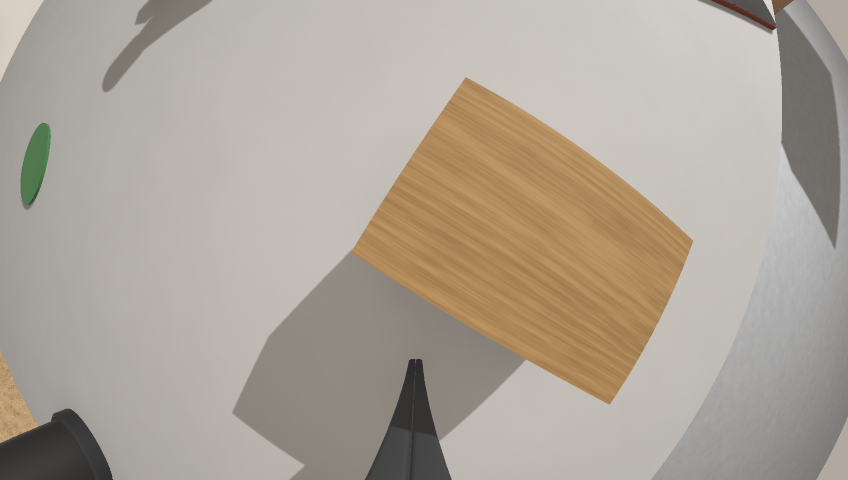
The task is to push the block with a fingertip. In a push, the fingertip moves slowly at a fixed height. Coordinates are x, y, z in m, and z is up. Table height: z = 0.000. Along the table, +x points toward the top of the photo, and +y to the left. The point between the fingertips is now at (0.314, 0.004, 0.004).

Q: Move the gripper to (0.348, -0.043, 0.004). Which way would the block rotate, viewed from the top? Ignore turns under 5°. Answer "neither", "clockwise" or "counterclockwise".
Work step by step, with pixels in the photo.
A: The push goes from (415, 363) to (520, 289).
In the photo, it goes mostly right.
The center of mass is at (517, 249). Projected to the push's height, it's at (500, 250).
The push's line passes below the center of mass.
Pushing right, below the center of mass, turns it counterclockwise.
Answer: counterclockwise
